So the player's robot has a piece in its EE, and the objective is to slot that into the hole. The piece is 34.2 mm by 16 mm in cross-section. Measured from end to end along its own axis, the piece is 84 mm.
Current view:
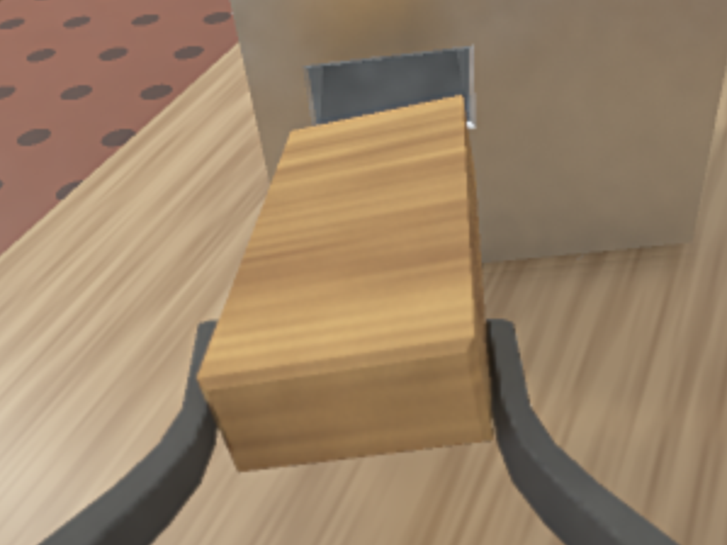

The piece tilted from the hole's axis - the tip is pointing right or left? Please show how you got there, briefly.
Tip at (384, 150)
50 mm back along its center line: (366, 275)
If it were straight, that would be at (392, 308)
The difference has a component of 23.7 px left
At about 6.37 px/mm, that's 23.7 / 6.37 = 3.7 mm
Its back end leans asin(3.7 / 50) = 4° that way, so its tip points right
Final answer: Right
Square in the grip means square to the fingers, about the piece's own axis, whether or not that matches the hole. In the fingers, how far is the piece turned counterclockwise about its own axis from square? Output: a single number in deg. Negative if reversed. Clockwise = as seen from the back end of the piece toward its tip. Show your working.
Across its tip, its midline runs from (308, 165) to (462, 134)
Square in the fingers, that would run from (305, 147) to (463, 152)
So it's rolled about 13° counterclockwise
Final answer: 13
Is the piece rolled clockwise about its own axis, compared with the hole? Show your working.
Across its tip, its midline runs from (308, 165) to (462, 134)
Matched to the hole, that would run from (306, 156) to (463, 143)
So it's rolled about 7° counterclockwise
Final answer: No
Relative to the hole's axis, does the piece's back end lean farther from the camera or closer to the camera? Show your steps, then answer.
If it were straight, the piece would be seen about 29° from end-on
It's seen about 22° from end-on
Its back end leans 29 - 22 = 7° closer to the camera, so its tip points farther from the camera
Final answer: Closer
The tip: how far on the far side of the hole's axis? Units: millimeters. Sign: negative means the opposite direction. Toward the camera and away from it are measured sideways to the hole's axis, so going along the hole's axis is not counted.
-1.4
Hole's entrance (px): (391, 97)
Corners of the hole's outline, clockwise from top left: (307, 69), (469, 50), (471, 123), (318, 140)
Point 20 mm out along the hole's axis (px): (394, 142)
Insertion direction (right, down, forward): [0.00, -0.71, 0.71]
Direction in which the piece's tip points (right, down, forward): [0.08, -0.61, 0.79]
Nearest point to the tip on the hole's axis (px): (395, 155)
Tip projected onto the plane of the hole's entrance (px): (381, 92)
